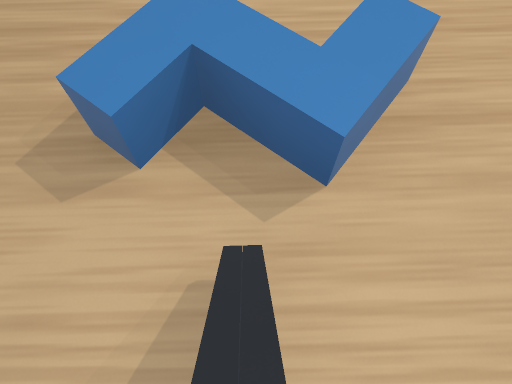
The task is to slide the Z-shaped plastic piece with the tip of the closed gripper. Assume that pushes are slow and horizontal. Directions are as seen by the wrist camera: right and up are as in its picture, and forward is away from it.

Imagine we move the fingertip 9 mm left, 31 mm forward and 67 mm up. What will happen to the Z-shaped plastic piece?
It slides, and turns clockwise by about 15° (seen from above).

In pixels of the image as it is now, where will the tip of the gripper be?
[222, 76]
